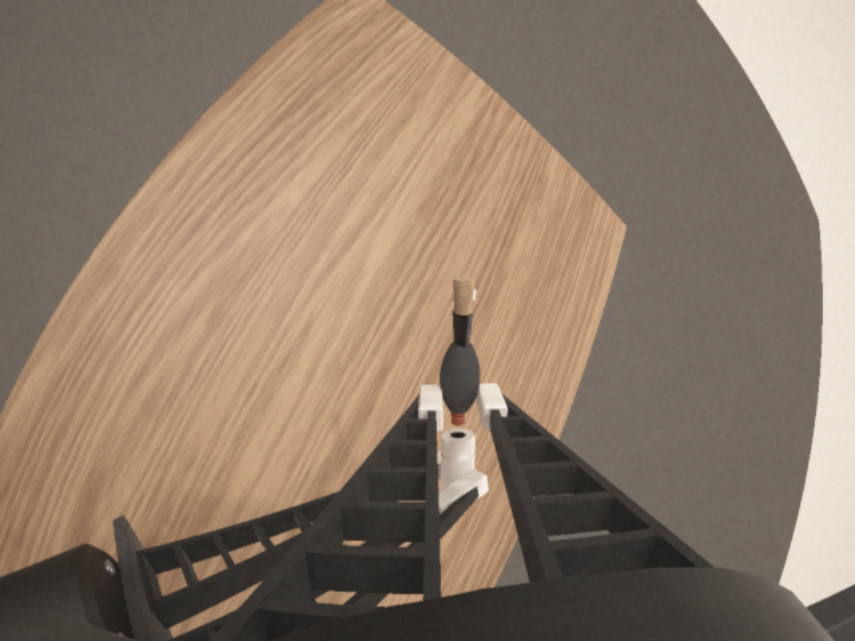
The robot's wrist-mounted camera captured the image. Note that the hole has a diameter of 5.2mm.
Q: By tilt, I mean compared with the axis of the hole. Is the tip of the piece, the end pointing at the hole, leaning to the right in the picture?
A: No
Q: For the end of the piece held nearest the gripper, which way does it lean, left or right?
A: right
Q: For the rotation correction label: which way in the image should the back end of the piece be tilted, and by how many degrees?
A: Left, 2°
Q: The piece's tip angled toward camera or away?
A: away
